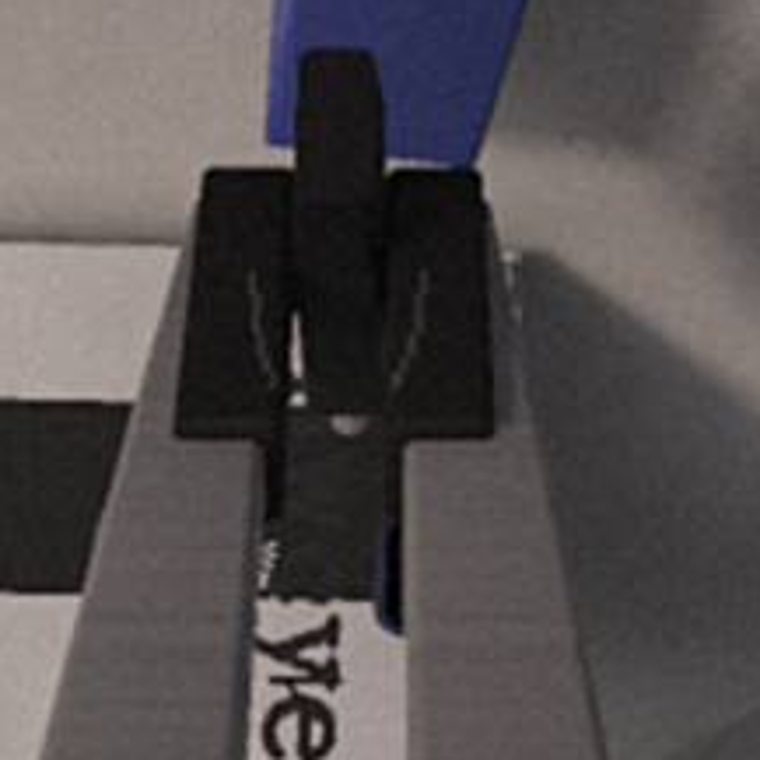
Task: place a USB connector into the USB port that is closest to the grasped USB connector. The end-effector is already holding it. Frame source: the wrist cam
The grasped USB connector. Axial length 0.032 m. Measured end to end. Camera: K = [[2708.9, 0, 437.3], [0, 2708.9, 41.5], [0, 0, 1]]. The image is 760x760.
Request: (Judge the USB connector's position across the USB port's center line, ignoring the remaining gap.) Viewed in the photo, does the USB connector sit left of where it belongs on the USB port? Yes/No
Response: Yes
